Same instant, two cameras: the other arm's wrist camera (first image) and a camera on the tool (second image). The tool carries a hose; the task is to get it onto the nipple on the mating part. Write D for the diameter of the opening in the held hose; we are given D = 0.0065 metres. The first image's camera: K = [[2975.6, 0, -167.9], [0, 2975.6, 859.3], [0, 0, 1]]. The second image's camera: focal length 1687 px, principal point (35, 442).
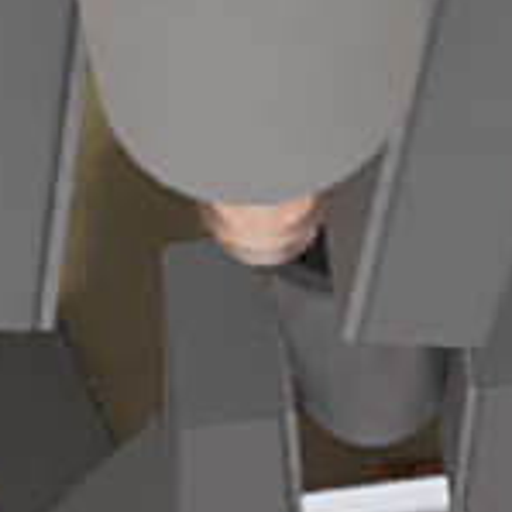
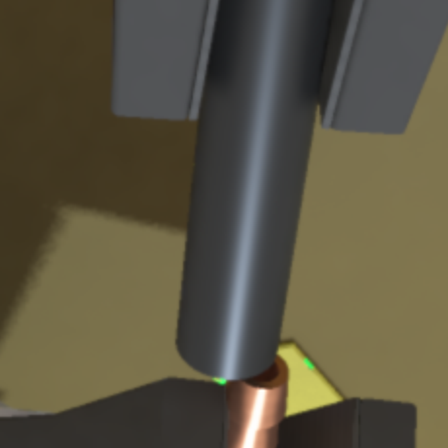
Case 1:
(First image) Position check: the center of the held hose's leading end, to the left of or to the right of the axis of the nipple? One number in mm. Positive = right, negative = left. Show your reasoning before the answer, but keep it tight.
Leading end at (341, 205), nipple at (266, 213)
Gap along the axis ≈ 2.0 mm
Pushed straight on, it lands at (342, 190)
Its miss has a component of 76.3 px right
Scale that way ≈ 22.81 px/mm
Offset = 76.3 / 22.81 = 3.3 mm
=> 3.3

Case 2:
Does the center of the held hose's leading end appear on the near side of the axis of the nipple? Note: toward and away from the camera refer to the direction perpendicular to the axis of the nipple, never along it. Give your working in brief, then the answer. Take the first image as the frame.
The first image: leading end at (341, 205), nipple at (266, 213)
The second image: leading end at (226, 346), nipple at (262, 368)
Let g be the gap along the axis, d the offset away from the first image's camera, and s the offset to the right in the first image
s ≈ 3.3 mm
In the first image it looks 0.0 mm out along the axis: 0.31 g - 0.95 d + 0.04 s = 0.0
In the second image it looks 1.1 mm out along the axis: 0.68 g + 0.7 d - 0.24 s = 1.1
Solving: g = 2.0 mm, d = 0.8 mm
=> no

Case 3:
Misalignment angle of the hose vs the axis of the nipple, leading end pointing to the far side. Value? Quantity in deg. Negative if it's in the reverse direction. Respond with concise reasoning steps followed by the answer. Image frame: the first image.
Leading end at (341, 205)
30 mm back along its center line: (365, 327)
If it were straight, that would be at (339, 377)
The difference has a component of 47.7 px to the far side
At about 17.8 px/mm, that's 47.7 / 17.8 = 2.7 mm
Its rear end leans asin(2.7 / 30) = 5° that way, so its leading end points to the near side
=> -5
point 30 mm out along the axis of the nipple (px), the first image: (277, 386)
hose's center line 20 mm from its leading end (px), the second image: (251, 158)
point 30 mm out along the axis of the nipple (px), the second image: (332, 99)
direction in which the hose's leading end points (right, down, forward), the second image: [-0.01, 0.69, 0.73]
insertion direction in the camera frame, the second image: [-0.07, 0.62, 0.78]
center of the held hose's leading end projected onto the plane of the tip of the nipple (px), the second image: (222, 361)

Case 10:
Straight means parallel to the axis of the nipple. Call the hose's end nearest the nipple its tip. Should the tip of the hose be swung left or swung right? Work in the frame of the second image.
It should be swung left.

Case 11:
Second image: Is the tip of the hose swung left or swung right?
It's swung right.
